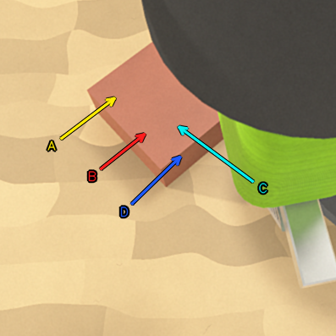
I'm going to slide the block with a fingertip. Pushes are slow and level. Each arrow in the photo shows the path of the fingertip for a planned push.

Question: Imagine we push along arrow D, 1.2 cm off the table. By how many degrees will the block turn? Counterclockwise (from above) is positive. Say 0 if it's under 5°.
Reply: 24
